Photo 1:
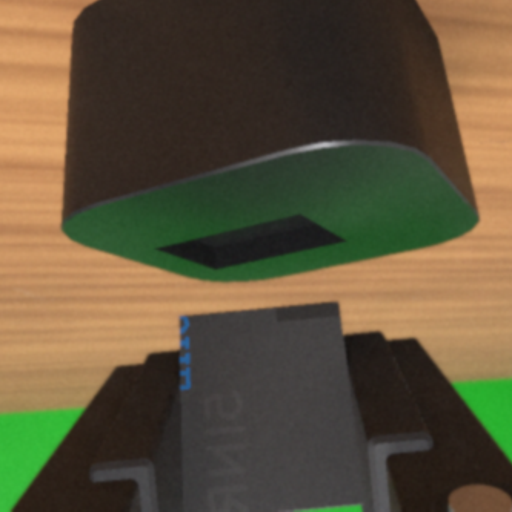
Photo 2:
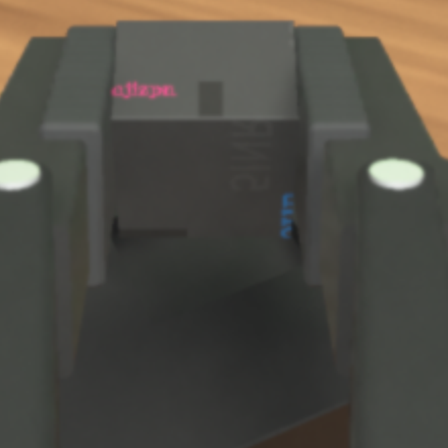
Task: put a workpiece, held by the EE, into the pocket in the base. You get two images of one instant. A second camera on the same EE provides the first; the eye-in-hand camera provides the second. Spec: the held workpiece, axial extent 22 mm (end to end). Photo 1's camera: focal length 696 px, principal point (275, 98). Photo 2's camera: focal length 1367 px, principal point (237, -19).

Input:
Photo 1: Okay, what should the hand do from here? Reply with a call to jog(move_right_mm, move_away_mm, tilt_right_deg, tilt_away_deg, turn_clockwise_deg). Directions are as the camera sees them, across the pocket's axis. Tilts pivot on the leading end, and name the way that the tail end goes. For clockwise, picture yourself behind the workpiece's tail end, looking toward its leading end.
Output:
jog(-0.5, -0.7, 0, 0, -24)
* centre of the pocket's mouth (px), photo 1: (253, 244)
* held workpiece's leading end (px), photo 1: (262, 318)
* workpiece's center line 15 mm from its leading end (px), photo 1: (271, 441)
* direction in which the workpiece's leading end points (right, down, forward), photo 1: [-0.08, -0.88, 0.46]
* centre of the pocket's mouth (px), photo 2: (208, 240)
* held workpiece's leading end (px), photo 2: (205, 188)
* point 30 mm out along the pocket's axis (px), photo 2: (208, 85)
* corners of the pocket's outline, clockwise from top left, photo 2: (103, 221), (259, 163), (316, 259), (152, 325)
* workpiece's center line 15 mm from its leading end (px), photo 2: (205, 109)
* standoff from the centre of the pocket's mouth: 10.0 mm
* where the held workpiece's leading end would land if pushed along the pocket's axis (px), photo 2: (205, 235)
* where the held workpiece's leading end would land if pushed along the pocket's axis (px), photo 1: (256, 246)
